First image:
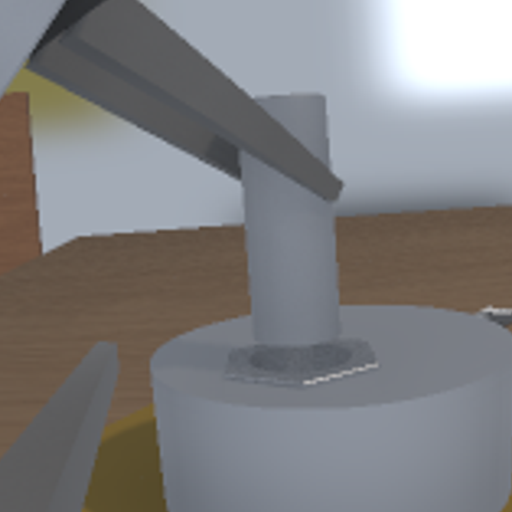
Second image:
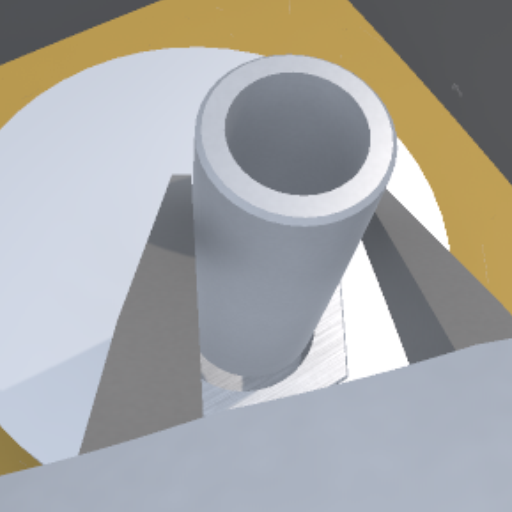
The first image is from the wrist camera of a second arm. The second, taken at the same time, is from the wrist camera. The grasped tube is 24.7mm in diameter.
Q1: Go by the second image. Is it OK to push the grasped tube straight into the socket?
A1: Yes. It's lined up and straight, so guide it straight in.
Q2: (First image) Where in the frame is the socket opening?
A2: x=300, y=356
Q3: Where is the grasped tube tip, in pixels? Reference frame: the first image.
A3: x=297, y=334
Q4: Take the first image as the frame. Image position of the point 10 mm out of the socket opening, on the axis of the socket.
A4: x=298, y=322
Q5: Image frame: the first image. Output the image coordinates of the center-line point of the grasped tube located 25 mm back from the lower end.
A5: x=291, y=246
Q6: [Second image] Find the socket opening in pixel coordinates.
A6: x=243, y=321
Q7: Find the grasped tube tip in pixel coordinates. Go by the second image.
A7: x=250, y=316
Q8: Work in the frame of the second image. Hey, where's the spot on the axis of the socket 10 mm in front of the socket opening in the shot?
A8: x=247, y=304
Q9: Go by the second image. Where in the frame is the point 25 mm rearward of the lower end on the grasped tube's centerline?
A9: x=264, y=266
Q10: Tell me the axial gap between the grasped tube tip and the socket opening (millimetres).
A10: 6.9
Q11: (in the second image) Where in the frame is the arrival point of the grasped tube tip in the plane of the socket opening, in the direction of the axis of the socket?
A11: x=247, y=327
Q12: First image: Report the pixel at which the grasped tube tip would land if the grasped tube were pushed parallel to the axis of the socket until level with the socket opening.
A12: x=298, y=358
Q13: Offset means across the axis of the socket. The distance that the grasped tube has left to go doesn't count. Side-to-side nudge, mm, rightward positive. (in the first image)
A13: 0.6 mm
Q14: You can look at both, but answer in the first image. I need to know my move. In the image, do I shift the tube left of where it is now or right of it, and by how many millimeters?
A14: Right of it, 0.6 mm
